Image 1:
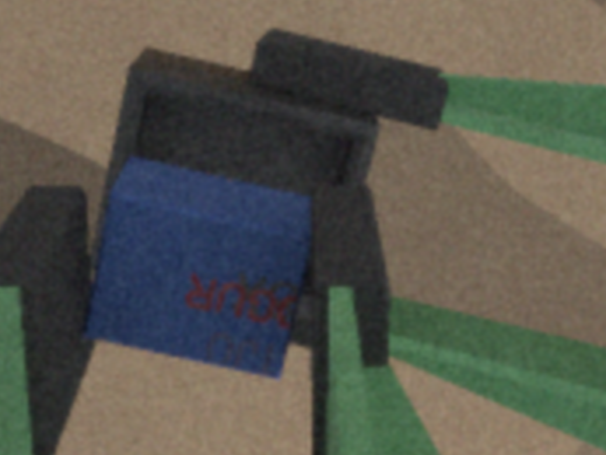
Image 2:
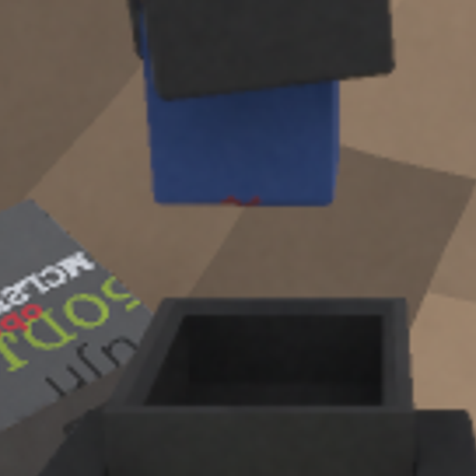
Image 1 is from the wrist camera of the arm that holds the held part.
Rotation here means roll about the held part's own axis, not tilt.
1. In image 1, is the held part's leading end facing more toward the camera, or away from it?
away
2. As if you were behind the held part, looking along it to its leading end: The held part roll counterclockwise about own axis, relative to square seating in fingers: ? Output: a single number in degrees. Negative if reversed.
-14
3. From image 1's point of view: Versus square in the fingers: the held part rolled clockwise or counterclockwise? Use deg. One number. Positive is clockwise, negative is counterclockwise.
14
